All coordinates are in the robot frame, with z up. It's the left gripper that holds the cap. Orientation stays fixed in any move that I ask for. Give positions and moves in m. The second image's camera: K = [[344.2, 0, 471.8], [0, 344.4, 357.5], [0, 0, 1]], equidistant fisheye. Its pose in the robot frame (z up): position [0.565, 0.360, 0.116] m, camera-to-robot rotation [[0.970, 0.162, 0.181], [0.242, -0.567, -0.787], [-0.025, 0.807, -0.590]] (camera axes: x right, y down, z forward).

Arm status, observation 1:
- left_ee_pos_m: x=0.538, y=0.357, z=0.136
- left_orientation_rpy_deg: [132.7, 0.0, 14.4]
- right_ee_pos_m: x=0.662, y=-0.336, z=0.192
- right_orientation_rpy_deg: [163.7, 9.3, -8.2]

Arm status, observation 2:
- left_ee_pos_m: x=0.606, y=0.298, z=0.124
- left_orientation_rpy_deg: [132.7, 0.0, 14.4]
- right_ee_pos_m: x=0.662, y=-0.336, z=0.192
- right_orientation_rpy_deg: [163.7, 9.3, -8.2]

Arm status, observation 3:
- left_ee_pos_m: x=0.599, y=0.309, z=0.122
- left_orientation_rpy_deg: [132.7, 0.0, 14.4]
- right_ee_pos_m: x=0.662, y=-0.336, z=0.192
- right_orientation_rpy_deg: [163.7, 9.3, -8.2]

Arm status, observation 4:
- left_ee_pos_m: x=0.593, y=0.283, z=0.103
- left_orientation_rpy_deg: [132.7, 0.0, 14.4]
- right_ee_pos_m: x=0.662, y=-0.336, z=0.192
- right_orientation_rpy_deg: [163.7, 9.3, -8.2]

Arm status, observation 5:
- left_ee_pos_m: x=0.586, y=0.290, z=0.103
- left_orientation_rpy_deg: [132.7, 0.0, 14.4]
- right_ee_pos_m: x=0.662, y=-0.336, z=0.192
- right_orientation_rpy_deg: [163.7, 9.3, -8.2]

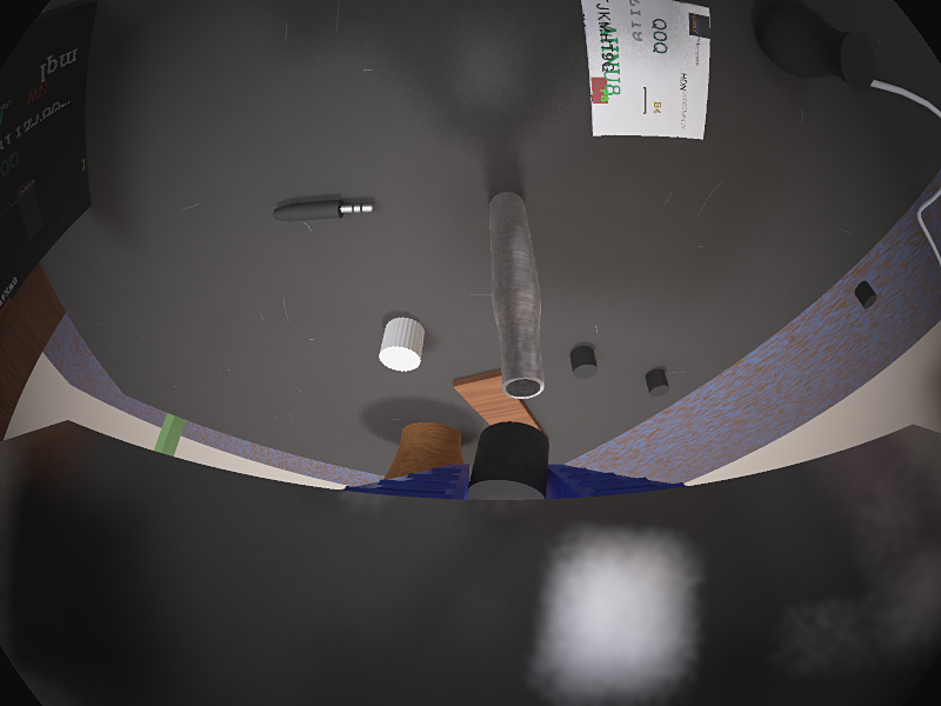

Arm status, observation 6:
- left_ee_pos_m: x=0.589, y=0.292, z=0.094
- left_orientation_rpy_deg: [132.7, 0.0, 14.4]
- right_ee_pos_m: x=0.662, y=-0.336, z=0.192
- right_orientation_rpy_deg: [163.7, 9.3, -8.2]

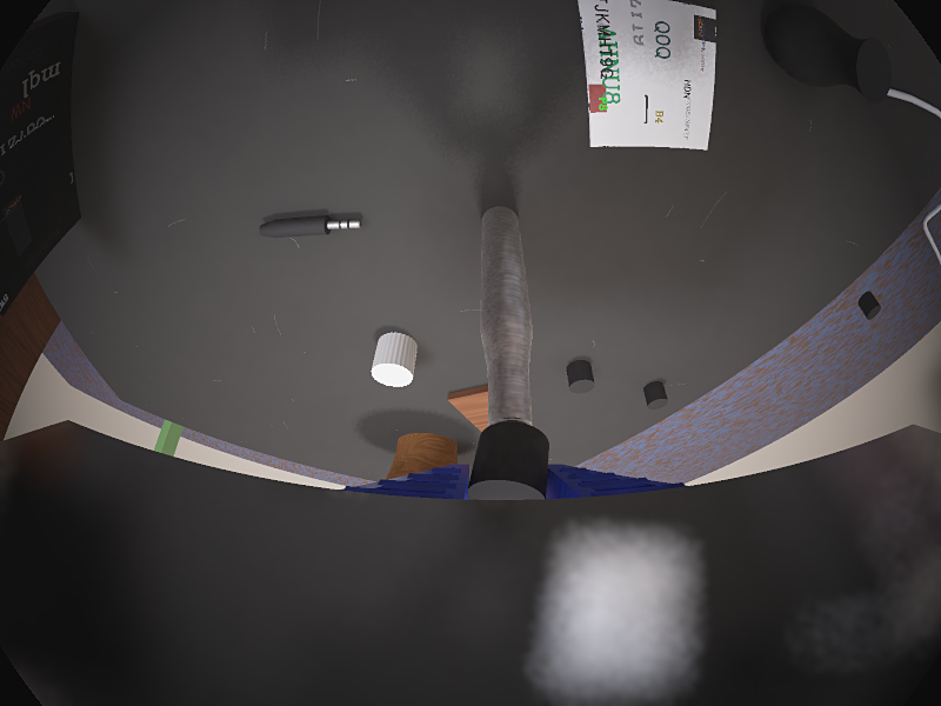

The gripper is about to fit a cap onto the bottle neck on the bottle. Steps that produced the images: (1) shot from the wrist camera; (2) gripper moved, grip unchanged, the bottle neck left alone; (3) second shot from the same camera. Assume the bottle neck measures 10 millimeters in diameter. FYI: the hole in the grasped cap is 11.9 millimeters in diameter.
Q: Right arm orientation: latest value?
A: [163.7, 9.3, -8.2]

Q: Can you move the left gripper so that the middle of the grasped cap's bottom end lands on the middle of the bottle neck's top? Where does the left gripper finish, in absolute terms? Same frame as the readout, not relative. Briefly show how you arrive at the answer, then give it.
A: Now at x=0.589, y=0.292, z=0.094
Move by x=-0.001, y=0.000, z=-0.004
x: 0.589 - 0.001 = 0.588
y: 0.292 + 0.000 = 0.292
z: 0.094 - 0.004 = 0.090
So: x=0.588, y=0.292, z=0.090

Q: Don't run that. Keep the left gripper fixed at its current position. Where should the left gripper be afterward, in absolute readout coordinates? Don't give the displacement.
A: x=0.589, y=0.292, z=0.094
